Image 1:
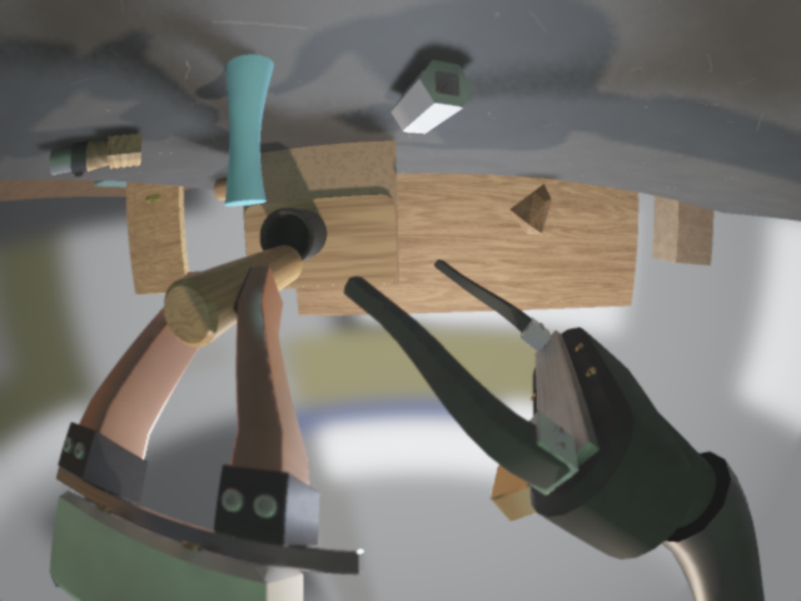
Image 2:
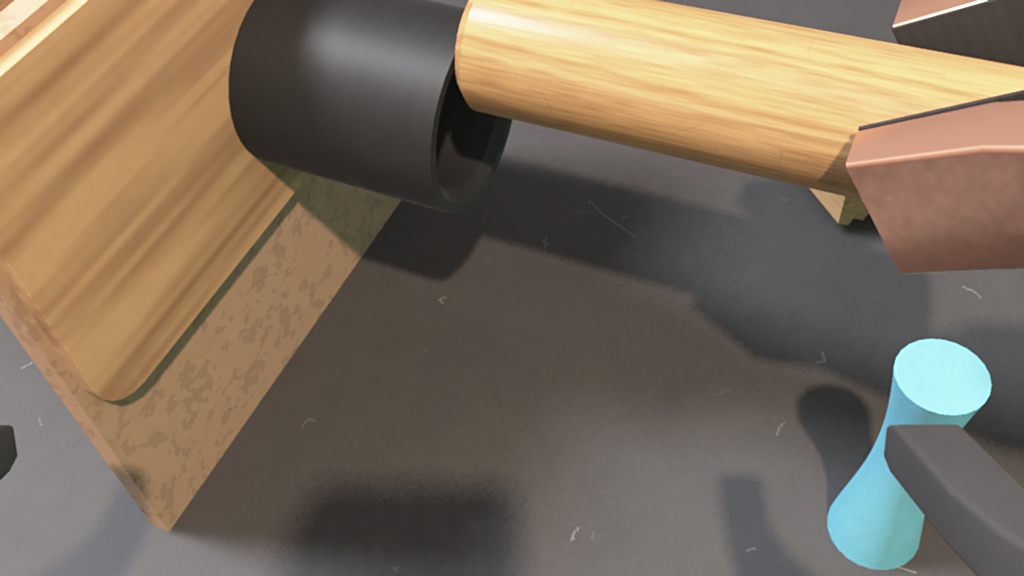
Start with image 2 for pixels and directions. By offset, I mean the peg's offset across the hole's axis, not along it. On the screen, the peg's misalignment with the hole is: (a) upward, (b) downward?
(a) upward
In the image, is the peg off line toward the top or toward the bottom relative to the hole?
Toward the top
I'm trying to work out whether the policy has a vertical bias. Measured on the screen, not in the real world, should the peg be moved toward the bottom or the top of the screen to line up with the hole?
Bottom
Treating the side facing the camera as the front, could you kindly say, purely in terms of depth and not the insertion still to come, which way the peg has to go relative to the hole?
Toward the back
